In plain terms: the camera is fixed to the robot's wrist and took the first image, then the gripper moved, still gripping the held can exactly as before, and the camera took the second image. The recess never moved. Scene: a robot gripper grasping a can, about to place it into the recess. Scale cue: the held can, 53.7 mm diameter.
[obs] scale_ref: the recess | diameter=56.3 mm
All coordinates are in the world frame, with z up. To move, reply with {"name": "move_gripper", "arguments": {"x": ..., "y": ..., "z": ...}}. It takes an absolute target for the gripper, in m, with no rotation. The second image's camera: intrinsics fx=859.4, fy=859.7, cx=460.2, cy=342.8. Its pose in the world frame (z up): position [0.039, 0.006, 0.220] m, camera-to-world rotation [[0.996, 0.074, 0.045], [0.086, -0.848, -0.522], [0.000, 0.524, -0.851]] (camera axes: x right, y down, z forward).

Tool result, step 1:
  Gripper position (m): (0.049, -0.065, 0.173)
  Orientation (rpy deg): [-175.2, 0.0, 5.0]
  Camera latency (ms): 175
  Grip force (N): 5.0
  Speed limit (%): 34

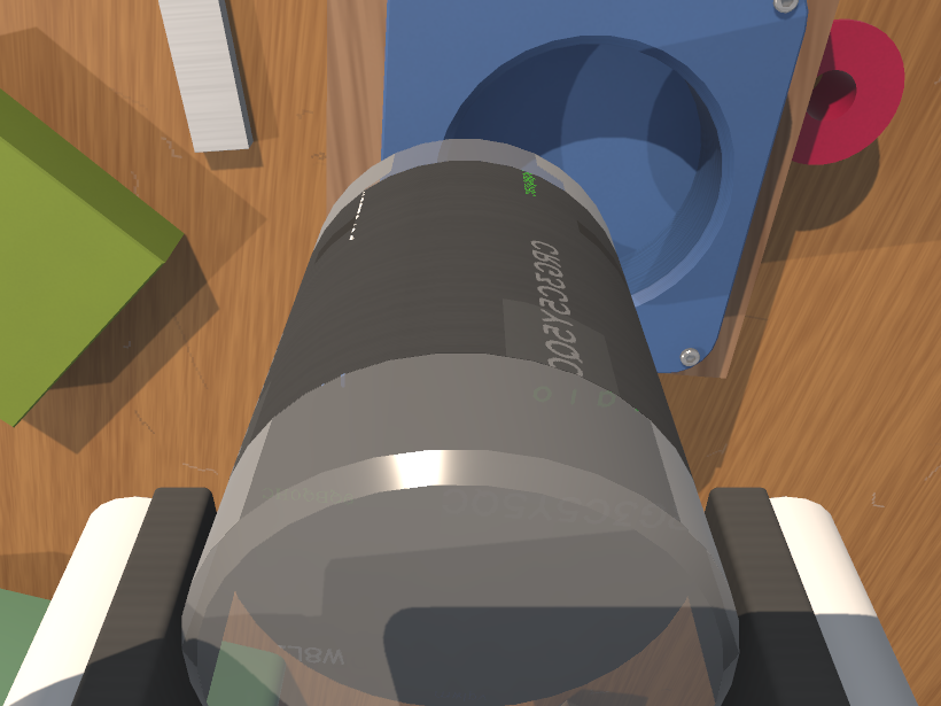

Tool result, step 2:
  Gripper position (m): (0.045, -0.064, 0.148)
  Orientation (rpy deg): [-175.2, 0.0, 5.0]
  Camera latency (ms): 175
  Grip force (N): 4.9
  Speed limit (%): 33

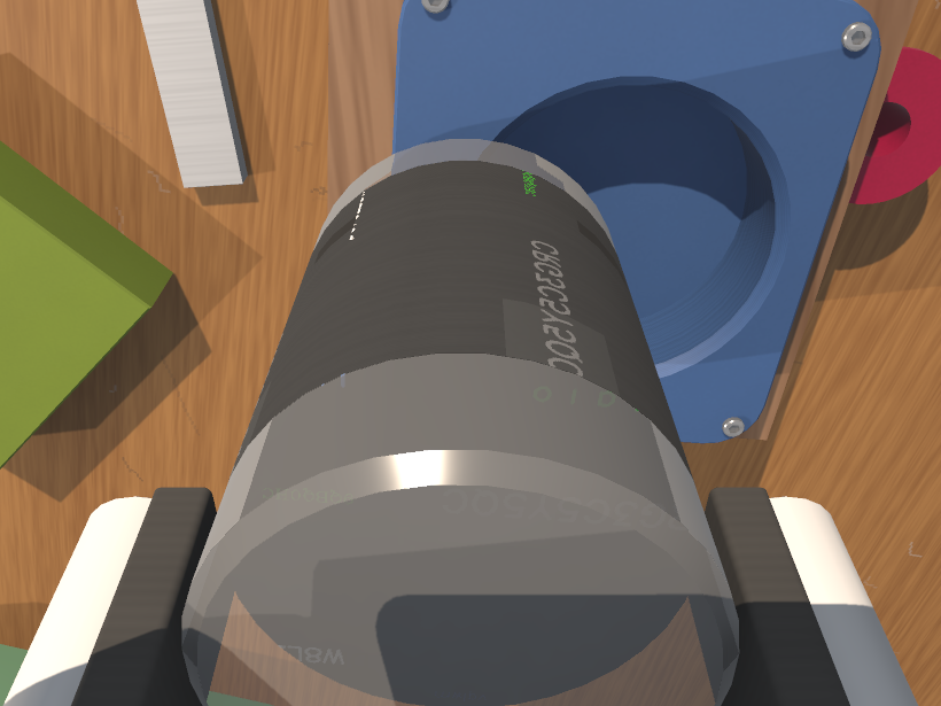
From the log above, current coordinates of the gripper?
(0.045, -0.064, 0.148)

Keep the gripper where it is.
{"name": "move_gripper", "arguments": {"x": 0.045, "y": -0.064, "z": 0.148}}

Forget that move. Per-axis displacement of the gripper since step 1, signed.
(-0.004, 0.001, -0.025)

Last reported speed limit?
33%
